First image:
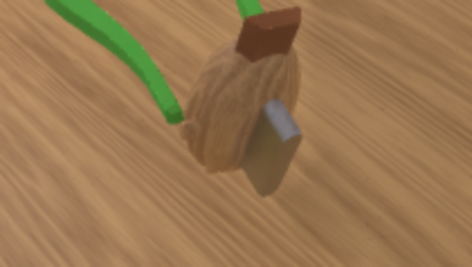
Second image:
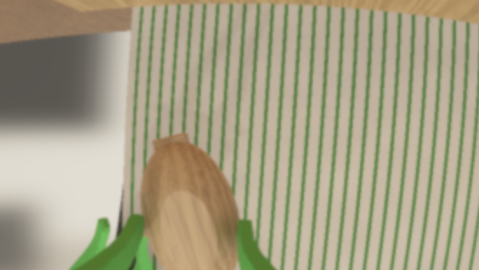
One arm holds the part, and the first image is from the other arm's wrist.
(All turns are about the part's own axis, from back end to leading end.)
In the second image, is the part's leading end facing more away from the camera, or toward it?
away
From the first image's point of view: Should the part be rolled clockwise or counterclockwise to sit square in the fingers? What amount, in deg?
counterclockwise, 16 degrees
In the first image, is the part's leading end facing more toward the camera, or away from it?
toward
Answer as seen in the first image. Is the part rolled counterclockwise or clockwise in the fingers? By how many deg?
clockwise, 16 degrees
